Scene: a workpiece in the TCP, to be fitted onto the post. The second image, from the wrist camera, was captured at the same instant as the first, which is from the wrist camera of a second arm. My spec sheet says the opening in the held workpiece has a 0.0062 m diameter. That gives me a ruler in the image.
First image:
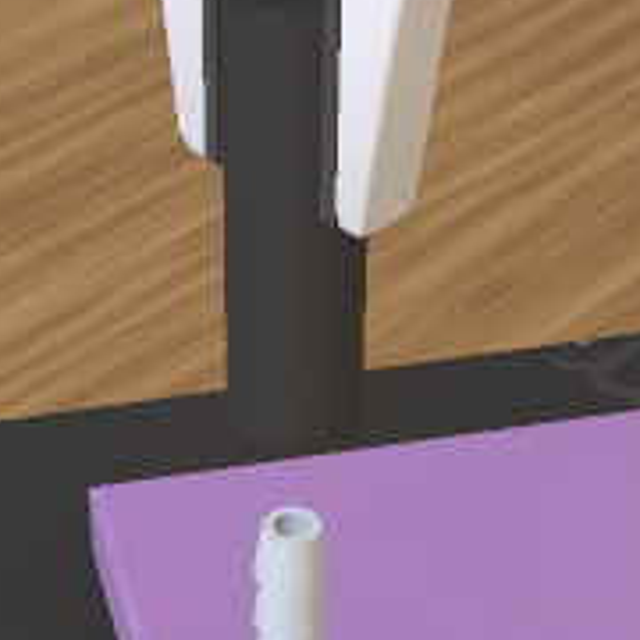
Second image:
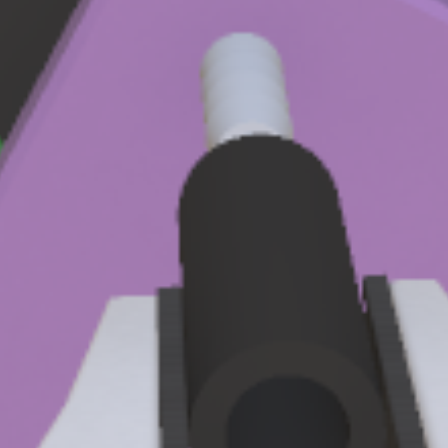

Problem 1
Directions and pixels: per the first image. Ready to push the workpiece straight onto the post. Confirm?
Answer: Yes. It's lined up and straight, so guide it straight on.
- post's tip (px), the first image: (292, 525)
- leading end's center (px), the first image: (294, 412)
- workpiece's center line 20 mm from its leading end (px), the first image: (296, 163)
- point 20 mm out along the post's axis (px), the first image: (294, 295)
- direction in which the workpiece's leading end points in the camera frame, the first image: [0.04, 0.74, 0.67]
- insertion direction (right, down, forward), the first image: [0.04, 0.74, 0.68]
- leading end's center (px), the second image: (258, 210)
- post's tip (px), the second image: (251, 155)
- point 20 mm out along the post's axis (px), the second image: (265, 266)
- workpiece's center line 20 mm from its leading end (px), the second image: (274, 334)
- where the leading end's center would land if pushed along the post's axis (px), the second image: (252, 157)
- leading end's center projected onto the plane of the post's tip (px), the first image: (292, 524)
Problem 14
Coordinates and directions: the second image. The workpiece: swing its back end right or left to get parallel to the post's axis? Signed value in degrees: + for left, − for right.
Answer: 0
